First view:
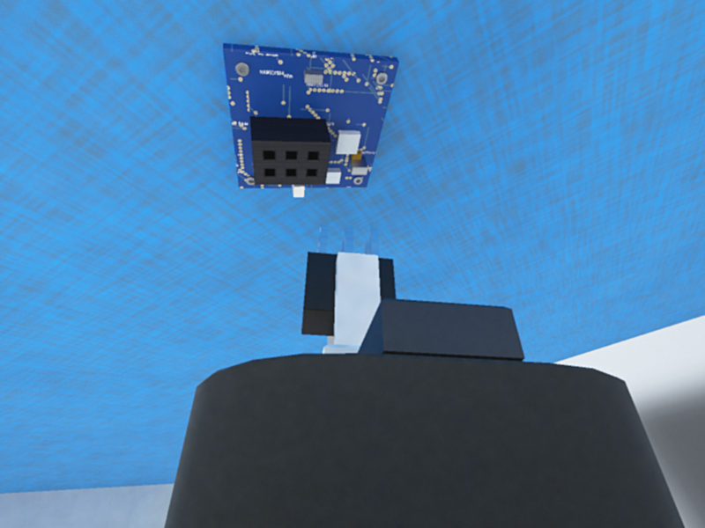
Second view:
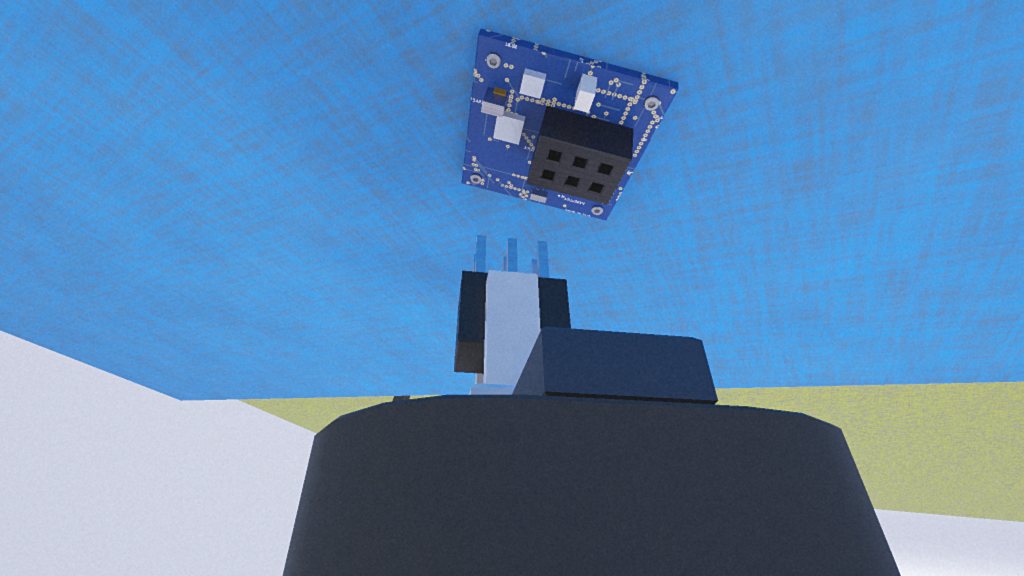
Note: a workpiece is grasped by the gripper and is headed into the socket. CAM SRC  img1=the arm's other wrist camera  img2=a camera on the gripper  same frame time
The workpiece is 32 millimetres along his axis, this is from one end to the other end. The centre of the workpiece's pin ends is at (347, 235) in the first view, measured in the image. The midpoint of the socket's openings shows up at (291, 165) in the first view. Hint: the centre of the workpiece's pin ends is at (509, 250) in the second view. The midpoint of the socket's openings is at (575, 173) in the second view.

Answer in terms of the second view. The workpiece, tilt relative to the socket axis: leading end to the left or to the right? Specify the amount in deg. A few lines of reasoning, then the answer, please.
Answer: Leading end at (509, 250)
10 mm back along its center line: (509, 281)
If it were straight, that would be at (502, 280)
The difference has a component of 7.2 px to the right
At about 3.88 px/mm, that's 7.2 / 3.88 = 1.9 mm
Its back end leans asin(1.9 / 10) = 11° that way, so its leading end points to the left
Answer: left, 11°
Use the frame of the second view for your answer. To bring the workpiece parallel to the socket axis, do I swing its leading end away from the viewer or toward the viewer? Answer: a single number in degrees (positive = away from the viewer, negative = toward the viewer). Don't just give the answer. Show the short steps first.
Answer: Leading end at (509, 250)
10 mm back along its center line: (509, 281)
If it were straight, that would be at (502, 280)
The difference has a component of 0.4 px toward the viewer
At about 2.15 px/mm, that's 0.4 / 2.15 = 0.2 mm
Its back end leans asin(0.2 / 10) = 1° that way, so its leading end points away from the viewer
Answer: -1
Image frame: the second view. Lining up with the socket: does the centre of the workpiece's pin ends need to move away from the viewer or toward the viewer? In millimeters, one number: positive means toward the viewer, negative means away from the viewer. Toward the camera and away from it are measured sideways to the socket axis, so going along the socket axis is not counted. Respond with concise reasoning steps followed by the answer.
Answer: The second view: leading end at (509, 250), socket at (575, 173)
The first view: leading end at (347, 235), socket at (291, 165)
Let g be the gap along the axis, d the offset away from the second view's camera, and s the offset to the right in the second view
s ≈ -14.8 mm
In the second view it looks 21.8 mm out along the axis: 0.67 g + 0.74 d + 0.06 s = 21.8
In the first view it looks 24.0 mm out along the axis: 0.64 g - 0.77 d - 0.03 s = 24.0
Solving: g = 35.3 mm, d = -1.3 mm
Answer: -1.3
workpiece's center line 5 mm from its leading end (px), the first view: (347, 247)
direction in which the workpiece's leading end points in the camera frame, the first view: [0.00, -0.84, 0.55]
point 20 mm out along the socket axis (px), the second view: (568, 221)
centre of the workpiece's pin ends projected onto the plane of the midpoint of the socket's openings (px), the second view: (529, 161)
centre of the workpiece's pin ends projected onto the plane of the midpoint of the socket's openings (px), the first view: (330, 164)
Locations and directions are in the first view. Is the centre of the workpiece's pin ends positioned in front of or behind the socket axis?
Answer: behind
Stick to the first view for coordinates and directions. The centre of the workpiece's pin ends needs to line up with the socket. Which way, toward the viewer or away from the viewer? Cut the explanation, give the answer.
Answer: toward
